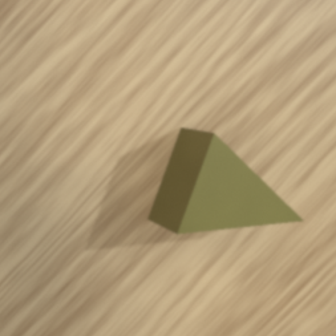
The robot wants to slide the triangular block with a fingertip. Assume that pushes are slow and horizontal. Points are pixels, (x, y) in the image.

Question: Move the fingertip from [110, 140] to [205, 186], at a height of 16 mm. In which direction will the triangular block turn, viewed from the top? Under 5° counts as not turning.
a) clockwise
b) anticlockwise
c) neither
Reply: c
